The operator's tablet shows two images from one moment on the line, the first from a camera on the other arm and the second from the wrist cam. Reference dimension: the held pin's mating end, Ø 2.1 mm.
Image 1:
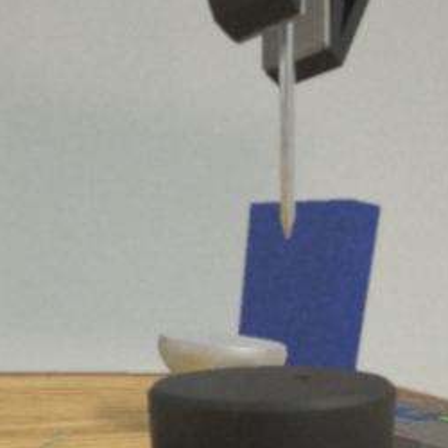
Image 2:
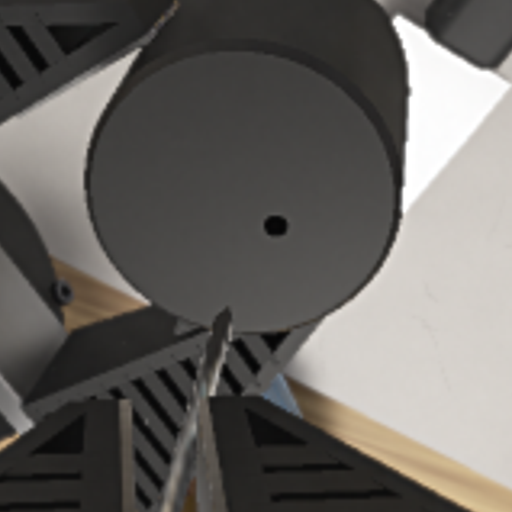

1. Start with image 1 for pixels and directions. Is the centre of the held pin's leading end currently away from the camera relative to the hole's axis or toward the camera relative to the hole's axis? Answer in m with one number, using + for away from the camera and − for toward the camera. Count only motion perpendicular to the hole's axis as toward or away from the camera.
-0.0019
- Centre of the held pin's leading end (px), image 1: (287, 239)
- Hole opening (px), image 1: (301, 377)
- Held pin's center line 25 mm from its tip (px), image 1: (286, 42)
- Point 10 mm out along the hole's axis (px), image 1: (301, 313)
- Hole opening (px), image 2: (276, 226)
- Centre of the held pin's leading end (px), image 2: (228, 307)
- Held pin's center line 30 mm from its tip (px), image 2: (175, 487)
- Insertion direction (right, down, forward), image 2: [0.22, -0.60, 0.77]
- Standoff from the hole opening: 0.0208 m
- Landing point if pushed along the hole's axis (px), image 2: (254, 217)
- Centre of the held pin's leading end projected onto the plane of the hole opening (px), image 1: (287, 379)
